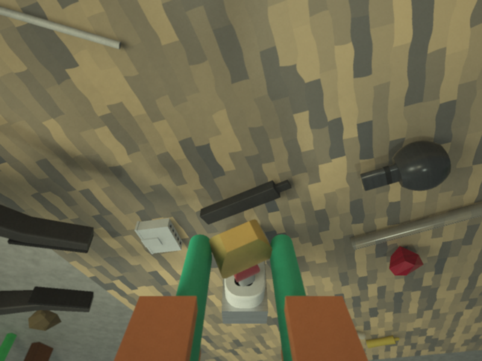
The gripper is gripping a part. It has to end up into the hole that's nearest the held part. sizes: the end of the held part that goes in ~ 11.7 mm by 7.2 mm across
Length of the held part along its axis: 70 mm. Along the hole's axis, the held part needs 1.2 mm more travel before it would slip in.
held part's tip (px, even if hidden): [246, 279]
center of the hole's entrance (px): [243, 280]
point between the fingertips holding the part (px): [240, 250]
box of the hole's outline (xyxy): [235, 275, 252, 285]
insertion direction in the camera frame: [0.00, 0.72, 0.69]
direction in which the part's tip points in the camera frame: [0.07, 0.57, 0.82]
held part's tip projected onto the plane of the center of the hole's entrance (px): [246, 280]
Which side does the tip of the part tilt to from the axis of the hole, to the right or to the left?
right
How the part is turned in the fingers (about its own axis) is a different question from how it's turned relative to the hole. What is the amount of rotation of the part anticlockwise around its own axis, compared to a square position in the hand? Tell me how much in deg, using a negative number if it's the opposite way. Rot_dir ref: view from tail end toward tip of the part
23
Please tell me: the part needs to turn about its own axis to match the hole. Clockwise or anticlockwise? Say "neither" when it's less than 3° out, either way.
clockwise
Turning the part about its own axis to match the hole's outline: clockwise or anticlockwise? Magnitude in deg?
23° clockwise
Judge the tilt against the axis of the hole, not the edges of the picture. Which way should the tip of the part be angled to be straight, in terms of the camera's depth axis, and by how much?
Toward the camera, 11°
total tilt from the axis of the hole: 12°
